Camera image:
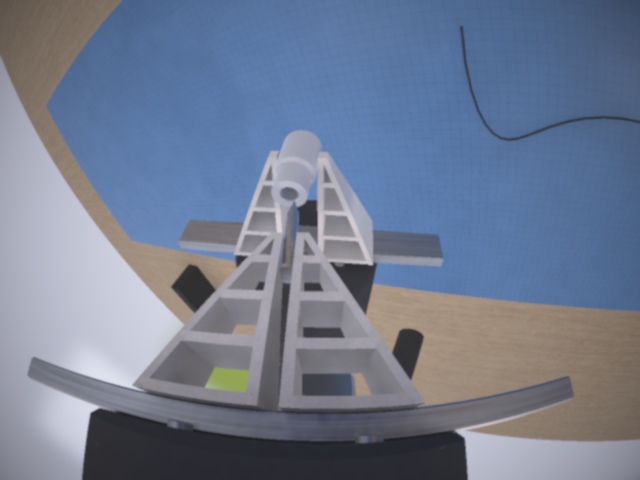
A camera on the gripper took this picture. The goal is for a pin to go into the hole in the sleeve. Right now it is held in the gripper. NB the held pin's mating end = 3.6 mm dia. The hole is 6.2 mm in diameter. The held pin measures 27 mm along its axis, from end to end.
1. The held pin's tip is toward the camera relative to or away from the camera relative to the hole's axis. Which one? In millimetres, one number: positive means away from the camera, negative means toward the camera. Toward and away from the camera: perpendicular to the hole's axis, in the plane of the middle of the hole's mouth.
-4

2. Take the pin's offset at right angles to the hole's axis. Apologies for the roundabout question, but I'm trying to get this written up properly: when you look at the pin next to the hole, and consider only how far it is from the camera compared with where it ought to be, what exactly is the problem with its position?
It's too close to the camera

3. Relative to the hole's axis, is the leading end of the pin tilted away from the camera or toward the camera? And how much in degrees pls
Away, 2°

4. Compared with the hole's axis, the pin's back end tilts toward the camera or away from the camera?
Toward
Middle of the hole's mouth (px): [289, 194]
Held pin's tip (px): [294, 201]
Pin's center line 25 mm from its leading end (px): [288, 270]
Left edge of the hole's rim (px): [280, 192]
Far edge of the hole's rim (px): [287, 200]
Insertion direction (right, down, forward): [0.11, -0.78, 0.61]
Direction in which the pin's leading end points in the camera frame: [0.01, -0.79, 0.62]

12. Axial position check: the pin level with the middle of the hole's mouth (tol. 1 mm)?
No
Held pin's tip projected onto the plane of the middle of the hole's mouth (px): [297, 188]
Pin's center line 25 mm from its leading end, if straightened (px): [278, 269]
